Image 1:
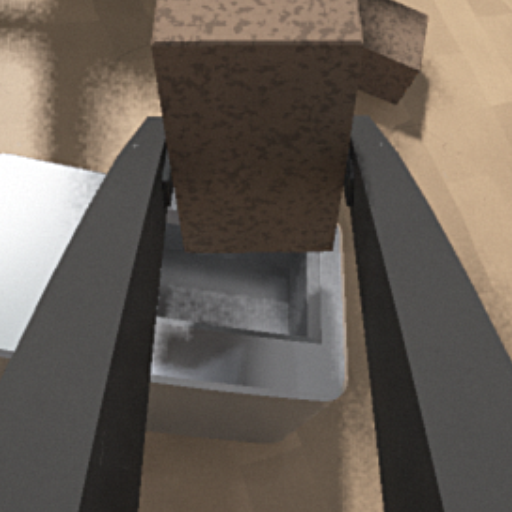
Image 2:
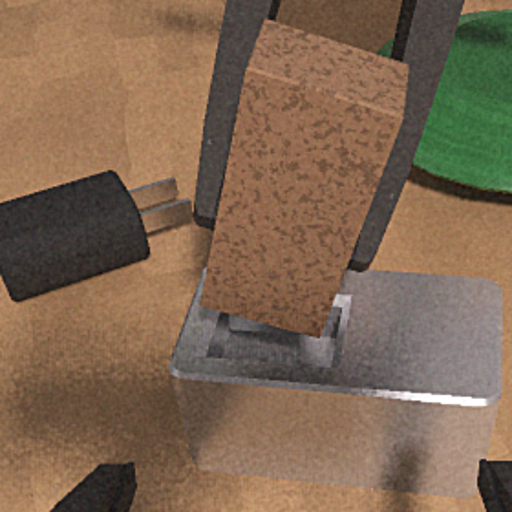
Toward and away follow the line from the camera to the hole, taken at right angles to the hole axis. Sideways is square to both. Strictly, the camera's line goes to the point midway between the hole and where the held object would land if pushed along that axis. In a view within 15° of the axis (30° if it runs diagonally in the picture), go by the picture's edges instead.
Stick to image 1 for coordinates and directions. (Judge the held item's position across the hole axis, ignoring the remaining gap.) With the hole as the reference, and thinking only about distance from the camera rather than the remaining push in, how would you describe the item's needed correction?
Closer to the camera
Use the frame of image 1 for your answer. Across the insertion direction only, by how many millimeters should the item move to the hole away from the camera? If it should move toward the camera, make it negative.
-5.0 mm
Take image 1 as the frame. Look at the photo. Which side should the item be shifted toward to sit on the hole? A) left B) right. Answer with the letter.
B
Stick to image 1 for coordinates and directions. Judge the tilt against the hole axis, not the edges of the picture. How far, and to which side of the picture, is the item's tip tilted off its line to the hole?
15.0° to the right
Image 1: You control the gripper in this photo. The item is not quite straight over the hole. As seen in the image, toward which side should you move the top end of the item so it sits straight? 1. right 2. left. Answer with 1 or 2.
1
